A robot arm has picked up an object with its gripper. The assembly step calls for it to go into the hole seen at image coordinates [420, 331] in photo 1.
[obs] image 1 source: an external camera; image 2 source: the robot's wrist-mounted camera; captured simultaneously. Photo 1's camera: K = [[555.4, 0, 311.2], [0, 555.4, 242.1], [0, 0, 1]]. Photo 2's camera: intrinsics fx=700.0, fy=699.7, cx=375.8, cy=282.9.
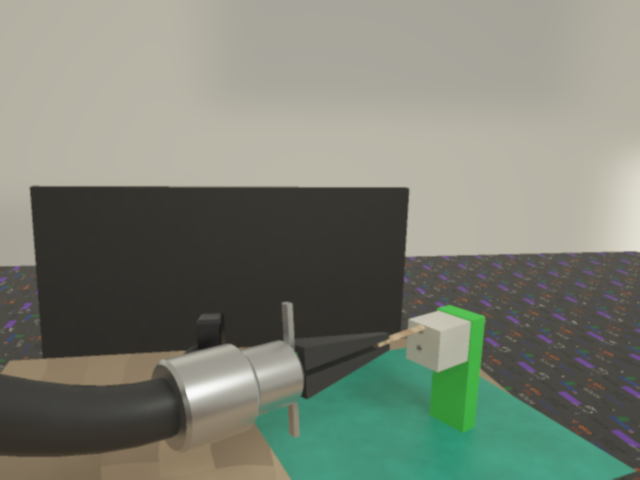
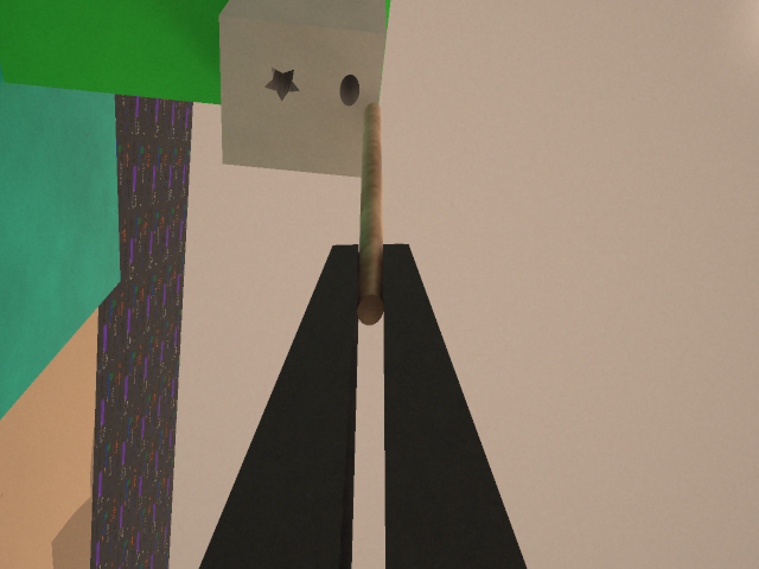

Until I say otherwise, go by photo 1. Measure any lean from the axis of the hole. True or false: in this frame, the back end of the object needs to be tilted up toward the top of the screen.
True

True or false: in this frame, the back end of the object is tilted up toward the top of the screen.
False

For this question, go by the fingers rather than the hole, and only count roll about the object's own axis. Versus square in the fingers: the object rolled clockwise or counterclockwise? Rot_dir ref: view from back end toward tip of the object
clockwise

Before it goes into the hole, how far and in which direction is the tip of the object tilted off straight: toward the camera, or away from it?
6° away from the camera

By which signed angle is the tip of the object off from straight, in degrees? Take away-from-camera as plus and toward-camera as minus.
+6°

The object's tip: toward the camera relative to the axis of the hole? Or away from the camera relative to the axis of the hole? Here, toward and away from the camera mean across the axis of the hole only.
toward

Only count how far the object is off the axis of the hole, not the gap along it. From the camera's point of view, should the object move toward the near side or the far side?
Toward the far side.
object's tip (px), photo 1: (421, 327)
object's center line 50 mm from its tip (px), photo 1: (394, 337)
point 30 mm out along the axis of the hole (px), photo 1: (401, 336)
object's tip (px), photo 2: (372, 116)
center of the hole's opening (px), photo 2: (349, 90)
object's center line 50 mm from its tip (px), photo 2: (371, 218)
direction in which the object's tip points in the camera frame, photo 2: [0.00, -0.68, 0.74]
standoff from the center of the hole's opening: 4.2 mm
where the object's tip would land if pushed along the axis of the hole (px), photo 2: (372, 111)
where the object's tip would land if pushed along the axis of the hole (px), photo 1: (424, 326)
